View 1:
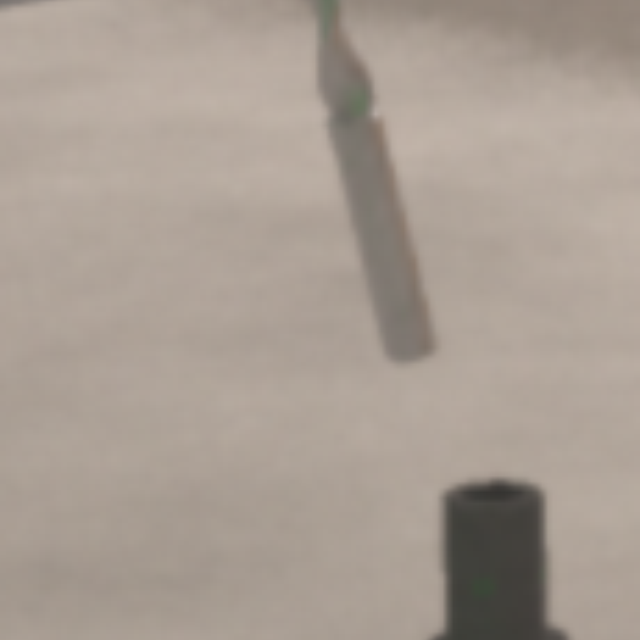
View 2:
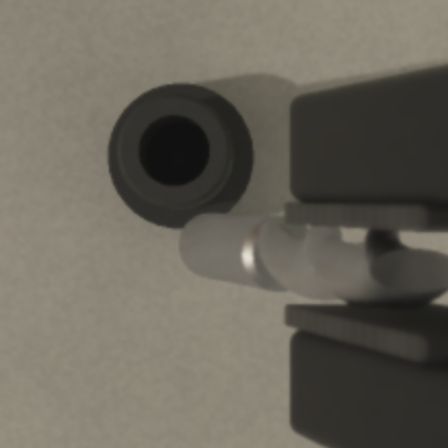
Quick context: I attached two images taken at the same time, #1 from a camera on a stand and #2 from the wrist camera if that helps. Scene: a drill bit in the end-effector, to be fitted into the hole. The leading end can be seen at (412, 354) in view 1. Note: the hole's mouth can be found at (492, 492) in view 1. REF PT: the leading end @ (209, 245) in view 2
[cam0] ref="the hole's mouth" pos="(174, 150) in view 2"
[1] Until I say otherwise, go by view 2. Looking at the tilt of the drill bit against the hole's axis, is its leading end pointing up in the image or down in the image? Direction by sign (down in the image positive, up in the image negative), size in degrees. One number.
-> -1
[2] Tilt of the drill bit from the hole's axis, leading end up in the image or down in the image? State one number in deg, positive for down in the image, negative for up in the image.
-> -1
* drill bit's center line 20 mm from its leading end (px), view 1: (367, 173)
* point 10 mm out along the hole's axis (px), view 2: (169, 146)
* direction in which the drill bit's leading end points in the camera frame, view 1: [0.17, 0.92, 0.36]
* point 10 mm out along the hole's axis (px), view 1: (489, 397)
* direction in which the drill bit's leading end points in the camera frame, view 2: [-0.22, 0.00, 0.98]
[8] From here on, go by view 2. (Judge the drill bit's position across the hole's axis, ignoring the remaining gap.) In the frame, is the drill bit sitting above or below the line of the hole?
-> Below
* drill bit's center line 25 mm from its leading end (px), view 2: (276, 253)
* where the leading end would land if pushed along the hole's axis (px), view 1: (417, 481)
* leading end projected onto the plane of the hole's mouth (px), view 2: (212, 243)
